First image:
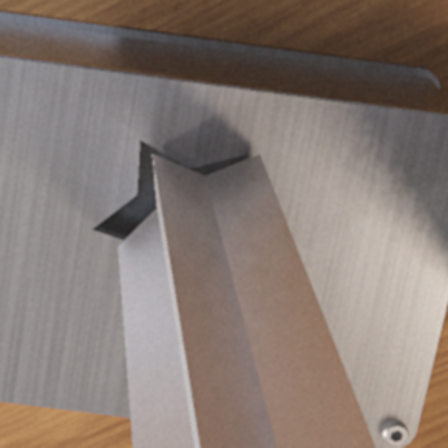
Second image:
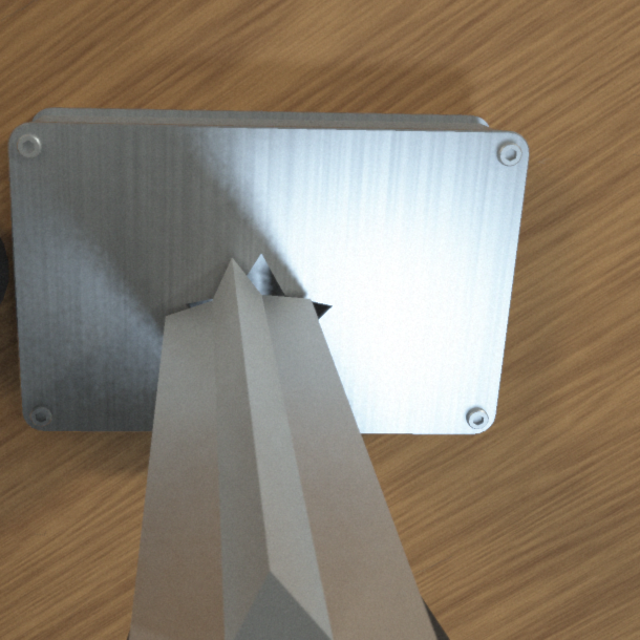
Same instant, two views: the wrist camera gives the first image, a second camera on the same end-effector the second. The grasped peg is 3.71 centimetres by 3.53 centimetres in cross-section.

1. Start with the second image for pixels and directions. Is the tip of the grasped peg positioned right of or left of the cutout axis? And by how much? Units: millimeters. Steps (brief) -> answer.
Tip at [240, 329], cutout at [258, 327]
Gap along the axis ≈ 1.6 mm
Pushed straight in, it lands at [240, 327]
Its miss has a component of 17.9 px left
Scale that way ≈ 3.88 px/mm
Offset = 17.9 / 3.88 = 4.6 mm
Final answer: left, 4.6 mm
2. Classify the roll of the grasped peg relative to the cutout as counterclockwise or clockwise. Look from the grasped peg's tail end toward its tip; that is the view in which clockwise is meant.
counterclockwise
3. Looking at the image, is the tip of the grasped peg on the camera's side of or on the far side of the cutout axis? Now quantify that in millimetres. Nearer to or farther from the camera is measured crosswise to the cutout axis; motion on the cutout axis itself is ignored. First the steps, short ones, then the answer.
The second image: tip at [240, 329], cutout at [258, 327]
The first image: tip at [204, 221], cutout at [182, 215]
Let g be the gap along the axis, d the offset away from the second image's camera, and s the offset to the right in the second image
s ≈ -4.6 mm
In the second image it looks -0.3 mm out along the axis: 0.39 g + 0.92 d + 0.03 s = -0.3
In the first image it looks 2.2 mm out along the axis: 0.5 g - 0.85 d - 0.15 s = 2.2
Solving: g = 1.6 mm, d = -0.8 mm
Final answer: camera's side, 0.8 mm
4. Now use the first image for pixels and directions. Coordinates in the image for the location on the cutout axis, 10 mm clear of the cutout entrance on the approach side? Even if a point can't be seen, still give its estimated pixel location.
[187, 240]
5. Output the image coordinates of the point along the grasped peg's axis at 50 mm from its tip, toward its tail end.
[242, 379]
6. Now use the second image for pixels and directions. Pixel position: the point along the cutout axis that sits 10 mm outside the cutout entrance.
[261, 342]
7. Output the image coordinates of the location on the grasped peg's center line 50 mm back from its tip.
[252, 428]
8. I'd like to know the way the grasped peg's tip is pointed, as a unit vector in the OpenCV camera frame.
[-0.03, -0.28, 0.96]
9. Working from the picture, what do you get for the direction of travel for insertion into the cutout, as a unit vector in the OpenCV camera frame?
[-0.03, -0.28, 0.96]
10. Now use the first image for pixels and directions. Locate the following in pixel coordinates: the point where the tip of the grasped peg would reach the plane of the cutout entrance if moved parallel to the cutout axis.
[203, 217]
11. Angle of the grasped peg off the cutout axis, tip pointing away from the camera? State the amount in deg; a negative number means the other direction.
0
